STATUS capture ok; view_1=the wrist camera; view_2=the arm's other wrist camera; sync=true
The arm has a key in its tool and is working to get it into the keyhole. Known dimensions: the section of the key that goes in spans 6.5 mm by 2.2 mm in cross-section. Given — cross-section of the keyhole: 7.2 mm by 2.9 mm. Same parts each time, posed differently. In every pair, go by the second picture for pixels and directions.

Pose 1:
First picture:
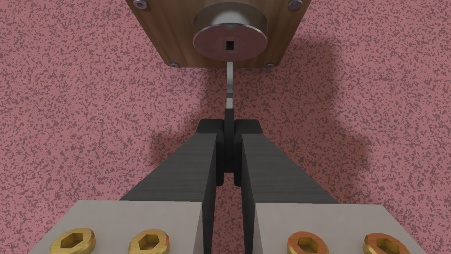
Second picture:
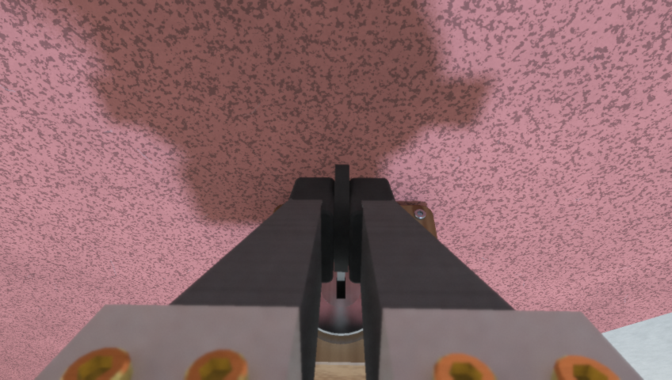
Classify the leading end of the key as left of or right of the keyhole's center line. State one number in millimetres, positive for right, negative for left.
0.0
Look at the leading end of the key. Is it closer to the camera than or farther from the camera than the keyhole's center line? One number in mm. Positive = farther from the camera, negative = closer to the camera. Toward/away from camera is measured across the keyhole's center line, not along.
0.0
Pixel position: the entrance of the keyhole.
(340, 287)
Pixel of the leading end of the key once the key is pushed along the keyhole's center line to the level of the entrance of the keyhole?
(340, 287)

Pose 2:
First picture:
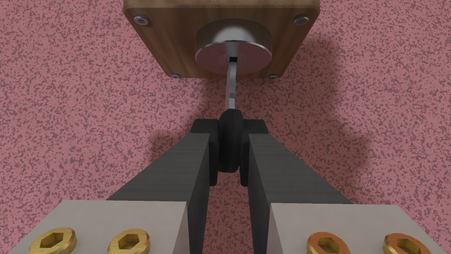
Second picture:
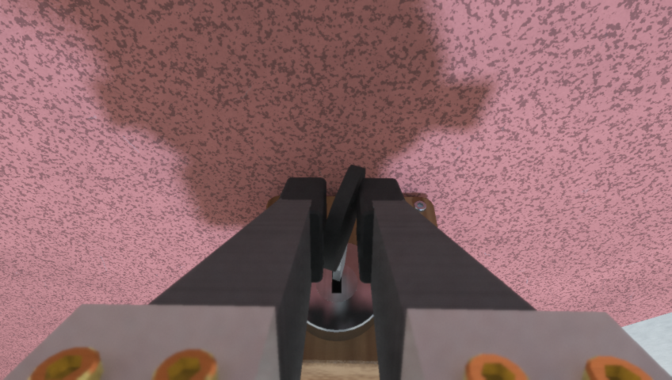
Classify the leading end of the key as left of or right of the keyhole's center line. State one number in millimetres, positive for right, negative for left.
0.1
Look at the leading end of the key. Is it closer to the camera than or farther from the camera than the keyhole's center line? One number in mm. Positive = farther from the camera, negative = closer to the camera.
1.4
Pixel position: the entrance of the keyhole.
(336, 282)
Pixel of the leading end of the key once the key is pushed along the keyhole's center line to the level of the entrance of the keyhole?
(337, 277)

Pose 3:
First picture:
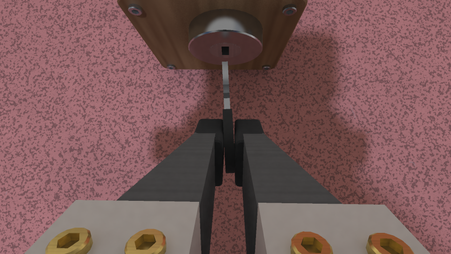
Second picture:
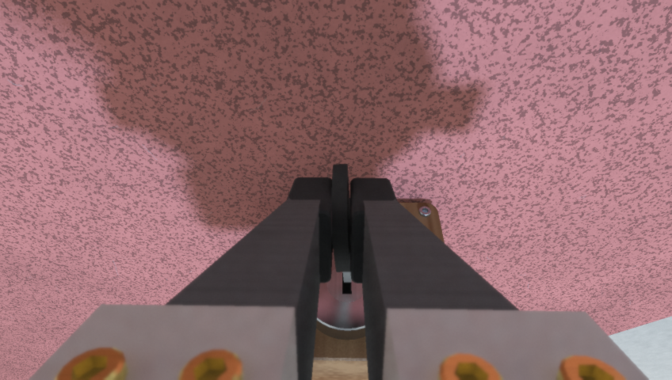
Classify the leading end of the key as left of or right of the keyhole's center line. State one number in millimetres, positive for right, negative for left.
0.2
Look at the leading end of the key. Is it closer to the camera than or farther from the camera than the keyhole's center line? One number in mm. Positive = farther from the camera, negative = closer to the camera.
-1.4
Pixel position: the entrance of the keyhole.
(346, 283)
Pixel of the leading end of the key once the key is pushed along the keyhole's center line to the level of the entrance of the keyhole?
(347, 287)

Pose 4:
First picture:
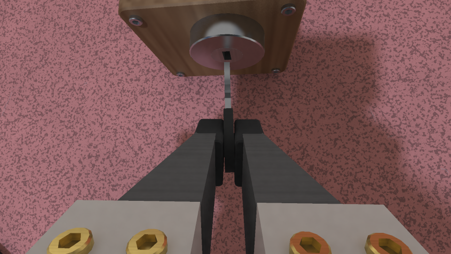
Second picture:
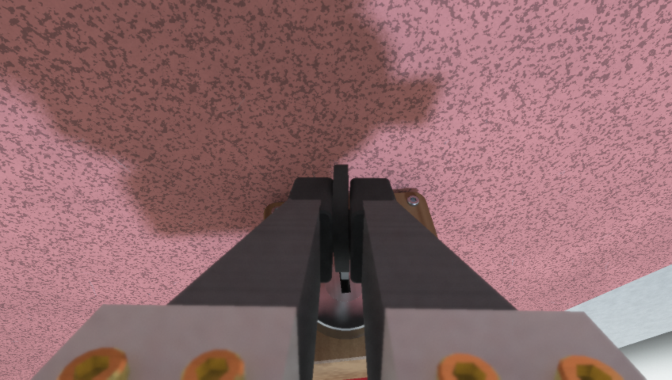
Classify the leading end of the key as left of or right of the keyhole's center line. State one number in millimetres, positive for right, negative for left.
0.0
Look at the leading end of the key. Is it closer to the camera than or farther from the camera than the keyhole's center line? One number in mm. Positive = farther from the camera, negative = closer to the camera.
0.3
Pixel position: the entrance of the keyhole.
(344, 281)
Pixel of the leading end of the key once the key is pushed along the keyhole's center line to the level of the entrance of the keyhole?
(345, 281)

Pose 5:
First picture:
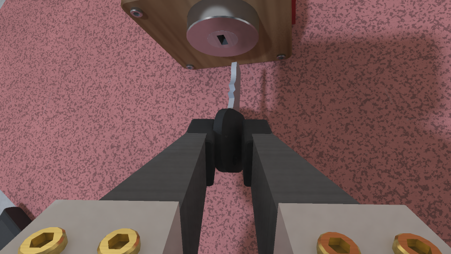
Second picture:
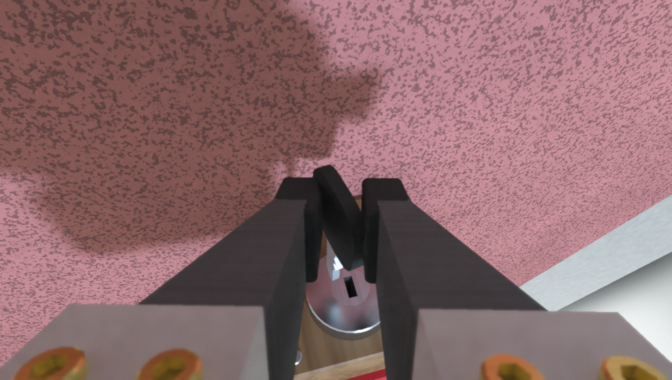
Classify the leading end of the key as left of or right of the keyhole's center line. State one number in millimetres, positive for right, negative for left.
-5.2
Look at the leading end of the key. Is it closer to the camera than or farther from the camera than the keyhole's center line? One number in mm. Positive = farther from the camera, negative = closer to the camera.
-1.8
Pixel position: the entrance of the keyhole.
(350, 286)
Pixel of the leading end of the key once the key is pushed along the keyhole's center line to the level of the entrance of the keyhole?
(334, 291)

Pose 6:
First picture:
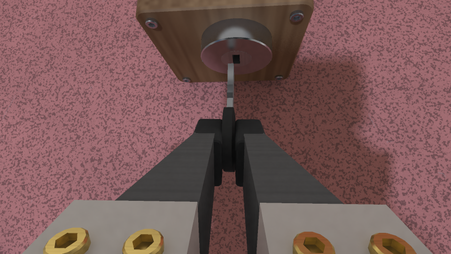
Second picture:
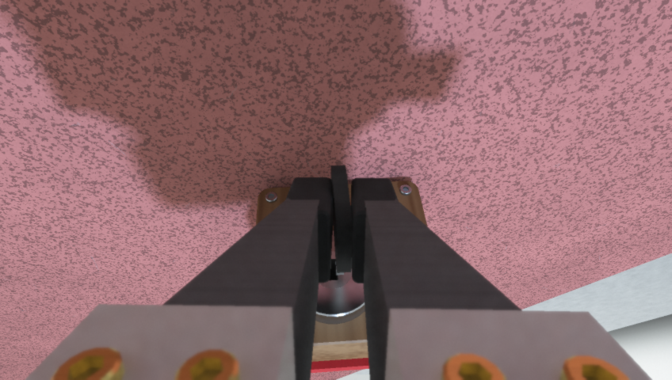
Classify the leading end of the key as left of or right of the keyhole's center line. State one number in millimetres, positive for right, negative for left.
2.1
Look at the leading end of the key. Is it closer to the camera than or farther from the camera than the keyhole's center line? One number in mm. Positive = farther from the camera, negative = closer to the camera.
-2.4
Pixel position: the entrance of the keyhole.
(332, 269)
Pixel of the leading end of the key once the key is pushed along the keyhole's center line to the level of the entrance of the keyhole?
(339, 276)
